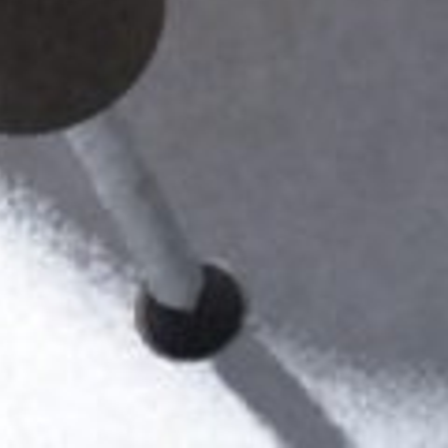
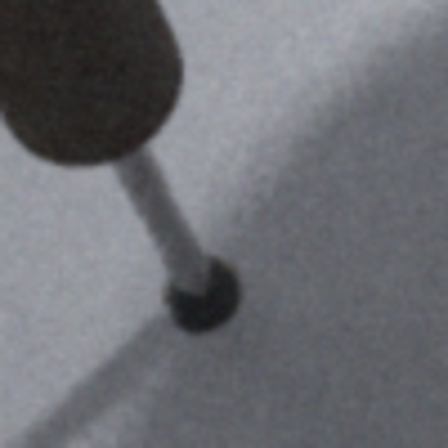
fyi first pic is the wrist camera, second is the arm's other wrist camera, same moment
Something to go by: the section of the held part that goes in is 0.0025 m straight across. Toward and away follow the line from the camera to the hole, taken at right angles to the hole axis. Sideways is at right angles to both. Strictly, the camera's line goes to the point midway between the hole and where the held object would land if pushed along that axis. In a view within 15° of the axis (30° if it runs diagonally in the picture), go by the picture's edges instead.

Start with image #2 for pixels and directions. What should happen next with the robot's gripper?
It's lined up and straight, so push it straight in.
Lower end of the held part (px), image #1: (190, 307)
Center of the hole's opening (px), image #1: (192, 308)
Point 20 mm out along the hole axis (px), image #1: (111, 149)
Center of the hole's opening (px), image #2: (202, 294)
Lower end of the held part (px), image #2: (202, 292)
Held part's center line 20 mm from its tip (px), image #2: (142, 179)
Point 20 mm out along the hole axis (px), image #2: (145, 180)
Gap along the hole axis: 0 mm
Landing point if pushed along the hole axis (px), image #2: (202, 293)
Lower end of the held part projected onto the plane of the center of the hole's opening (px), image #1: (191, 308)
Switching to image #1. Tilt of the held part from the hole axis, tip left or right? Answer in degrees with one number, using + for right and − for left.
0
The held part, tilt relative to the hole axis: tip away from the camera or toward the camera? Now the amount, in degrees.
0°
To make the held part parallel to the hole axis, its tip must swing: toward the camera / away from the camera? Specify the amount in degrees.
0°
